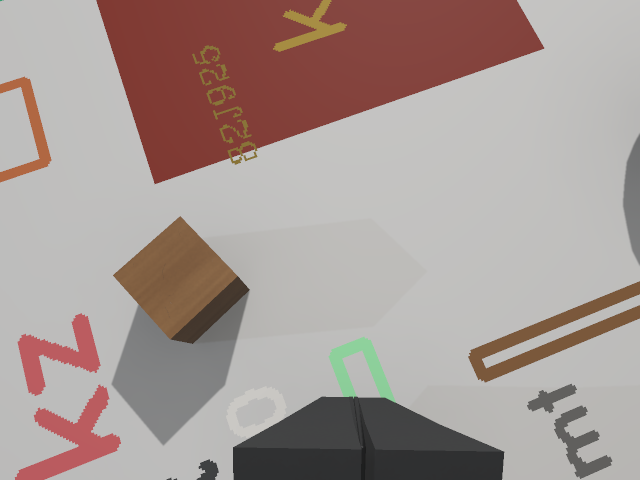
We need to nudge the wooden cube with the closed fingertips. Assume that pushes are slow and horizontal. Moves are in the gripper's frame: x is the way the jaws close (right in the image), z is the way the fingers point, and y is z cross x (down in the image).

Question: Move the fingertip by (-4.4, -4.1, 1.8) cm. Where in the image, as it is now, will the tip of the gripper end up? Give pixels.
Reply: (212, 269)

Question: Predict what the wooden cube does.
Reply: It slides, and turns counterclockwise by about 25° (seen from above).

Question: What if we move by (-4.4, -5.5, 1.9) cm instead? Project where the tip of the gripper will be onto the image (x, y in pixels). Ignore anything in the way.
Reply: (211, 222)

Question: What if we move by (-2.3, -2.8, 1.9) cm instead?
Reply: (279, 309)
